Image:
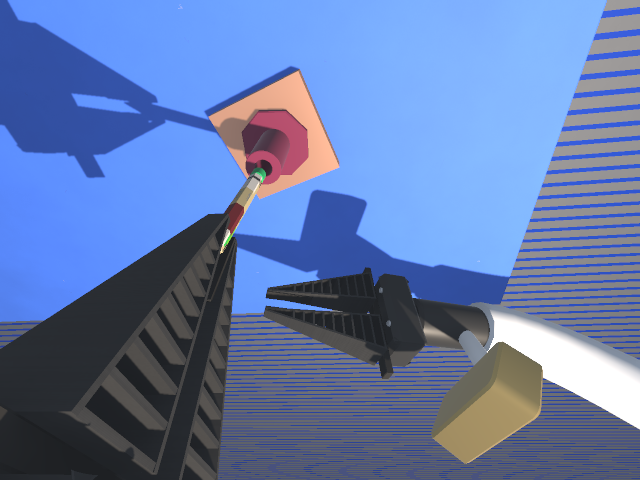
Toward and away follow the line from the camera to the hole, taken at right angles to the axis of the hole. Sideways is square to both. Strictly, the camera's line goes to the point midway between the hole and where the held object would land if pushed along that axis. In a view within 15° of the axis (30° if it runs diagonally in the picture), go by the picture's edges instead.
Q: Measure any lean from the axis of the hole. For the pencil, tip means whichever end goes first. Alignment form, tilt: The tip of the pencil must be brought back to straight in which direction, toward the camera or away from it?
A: The tip must be brought back 2° toward the camera.
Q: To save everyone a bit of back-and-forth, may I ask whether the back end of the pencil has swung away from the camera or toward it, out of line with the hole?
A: Toward
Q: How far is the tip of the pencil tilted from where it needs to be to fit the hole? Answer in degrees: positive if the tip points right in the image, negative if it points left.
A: +2°
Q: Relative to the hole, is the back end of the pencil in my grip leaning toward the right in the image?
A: No
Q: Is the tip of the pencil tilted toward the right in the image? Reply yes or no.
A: yes
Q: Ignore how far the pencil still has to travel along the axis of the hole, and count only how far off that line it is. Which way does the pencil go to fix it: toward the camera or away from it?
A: Toward the camera, 2.3 mm.
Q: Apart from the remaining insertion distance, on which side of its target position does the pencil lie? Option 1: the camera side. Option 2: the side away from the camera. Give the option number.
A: 2
